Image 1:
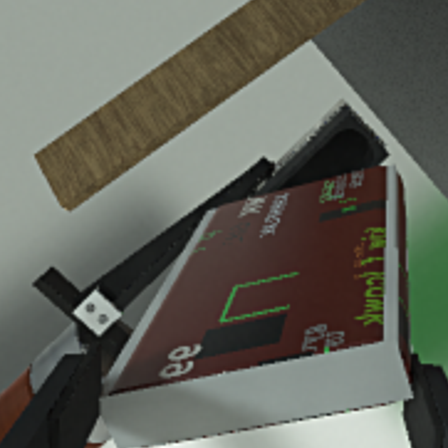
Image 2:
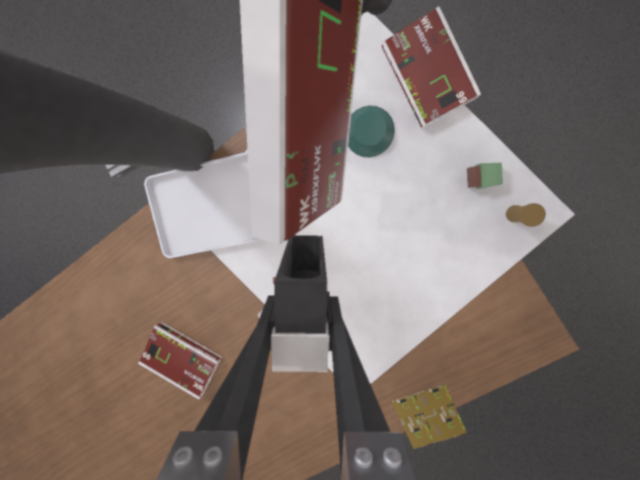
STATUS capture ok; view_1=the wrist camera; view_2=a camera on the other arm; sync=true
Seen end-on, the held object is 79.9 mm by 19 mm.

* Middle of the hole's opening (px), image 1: (297, 202)
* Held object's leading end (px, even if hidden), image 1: (306, 206)
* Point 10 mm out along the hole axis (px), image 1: (297, 208)
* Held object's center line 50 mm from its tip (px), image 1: (289, 263)
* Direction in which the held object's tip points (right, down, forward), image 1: [0.10, -0.38, 0.92]
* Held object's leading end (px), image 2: (304, 215)
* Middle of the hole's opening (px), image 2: (304, 252)
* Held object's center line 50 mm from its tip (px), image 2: (308, 128)
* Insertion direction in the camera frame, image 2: [-0.03, 0.96, 0.27]
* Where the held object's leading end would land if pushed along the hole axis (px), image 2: (304, 250)
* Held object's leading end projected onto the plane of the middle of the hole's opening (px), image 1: (305, 195)

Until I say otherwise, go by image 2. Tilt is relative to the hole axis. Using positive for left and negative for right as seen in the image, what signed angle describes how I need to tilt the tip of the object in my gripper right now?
-2°

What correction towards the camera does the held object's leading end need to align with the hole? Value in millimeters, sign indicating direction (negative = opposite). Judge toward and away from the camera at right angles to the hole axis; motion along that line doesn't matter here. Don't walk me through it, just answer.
5

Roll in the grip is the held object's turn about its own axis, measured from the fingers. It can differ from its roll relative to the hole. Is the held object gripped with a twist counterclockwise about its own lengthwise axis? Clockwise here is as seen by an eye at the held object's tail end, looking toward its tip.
Yes

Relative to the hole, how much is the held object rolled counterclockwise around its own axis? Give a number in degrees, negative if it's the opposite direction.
-27

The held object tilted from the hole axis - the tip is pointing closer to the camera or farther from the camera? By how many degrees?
Farther, 12 deg

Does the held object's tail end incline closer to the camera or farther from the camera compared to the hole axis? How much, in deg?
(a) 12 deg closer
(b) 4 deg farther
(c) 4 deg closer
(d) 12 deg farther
a
